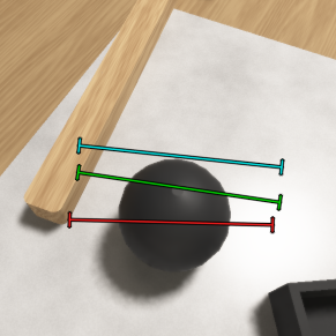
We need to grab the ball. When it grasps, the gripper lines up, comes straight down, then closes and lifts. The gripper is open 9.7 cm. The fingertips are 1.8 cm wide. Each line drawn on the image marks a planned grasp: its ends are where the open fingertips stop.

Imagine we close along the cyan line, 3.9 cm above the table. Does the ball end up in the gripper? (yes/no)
no
